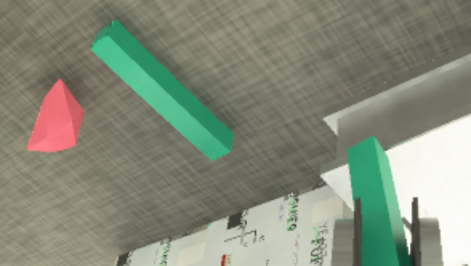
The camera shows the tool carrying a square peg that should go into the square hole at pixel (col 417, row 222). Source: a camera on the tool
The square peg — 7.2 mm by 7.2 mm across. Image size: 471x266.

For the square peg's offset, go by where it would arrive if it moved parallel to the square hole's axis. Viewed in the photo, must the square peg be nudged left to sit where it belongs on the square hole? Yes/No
No
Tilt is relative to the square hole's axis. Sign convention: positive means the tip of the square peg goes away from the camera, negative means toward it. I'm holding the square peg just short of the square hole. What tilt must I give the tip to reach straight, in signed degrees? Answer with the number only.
-11
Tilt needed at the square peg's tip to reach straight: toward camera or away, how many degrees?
Toward, 11°
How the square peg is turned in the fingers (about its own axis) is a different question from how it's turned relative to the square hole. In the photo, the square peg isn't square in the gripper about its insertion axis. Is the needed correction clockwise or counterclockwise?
Clockwise
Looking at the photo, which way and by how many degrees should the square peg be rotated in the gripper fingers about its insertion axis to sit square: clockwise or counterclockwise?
clockwise, 28°
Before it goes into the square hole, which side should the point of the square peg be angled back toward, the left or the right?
It should be angled back toward the right.
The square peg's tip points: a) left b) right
a
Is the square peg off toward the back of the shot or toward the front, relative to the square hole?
Toward the front
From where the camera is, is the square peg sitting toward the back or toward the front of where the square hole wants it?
front
